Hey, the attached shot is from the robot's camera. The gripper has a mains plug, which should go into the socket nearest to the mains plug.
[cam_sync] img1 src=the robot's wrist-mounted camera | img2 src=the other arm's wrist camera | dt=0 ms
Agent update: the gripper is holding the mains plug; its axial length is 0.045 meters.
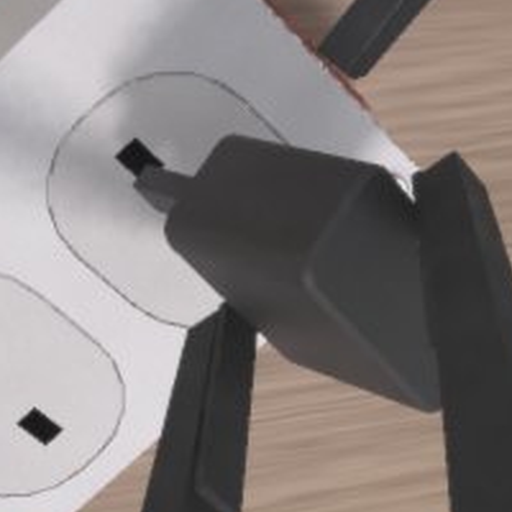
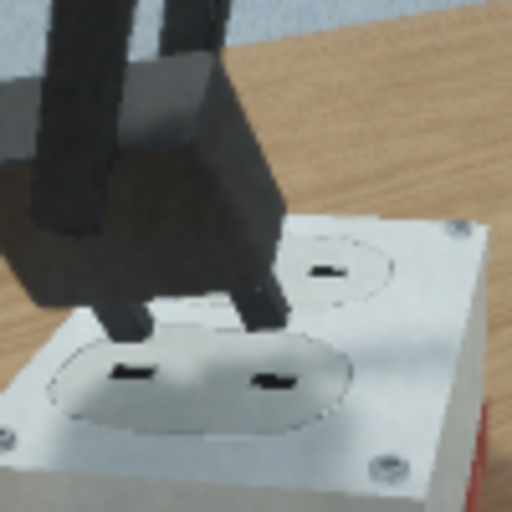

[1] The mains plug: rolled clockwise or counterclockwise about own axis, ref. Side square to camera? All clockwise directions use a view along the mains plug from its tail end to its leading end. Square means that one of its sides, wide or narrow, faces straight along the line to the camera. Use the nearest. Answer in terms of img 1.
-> Clockwise
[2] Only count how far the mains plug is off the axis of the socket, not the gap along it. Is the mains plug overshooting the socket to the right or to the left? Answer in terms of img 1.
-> left
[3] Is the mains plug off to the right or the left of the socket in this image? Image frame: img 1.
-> The left
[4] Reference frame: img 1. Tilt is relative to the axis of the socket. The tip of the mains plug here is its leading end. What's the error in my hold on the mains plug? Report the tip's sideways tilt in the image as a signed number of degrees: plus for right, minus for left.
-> -29°
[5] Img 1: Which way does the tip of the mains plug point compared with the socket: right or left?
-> Left
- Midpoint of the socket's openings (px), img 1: (187, 205)
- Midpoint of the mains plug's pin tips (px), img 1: (192, 230)
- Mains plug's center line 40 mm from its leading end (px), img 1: (382, 288)
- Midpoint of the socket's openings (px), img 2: (202, 376)
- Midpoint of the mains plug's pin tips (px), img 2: (202, 328)
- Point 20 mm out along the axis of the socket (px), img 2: (197, 254)
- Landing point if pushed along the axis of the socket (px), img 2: (204, 374)
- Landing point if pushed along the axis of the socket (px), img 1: (183, 210)
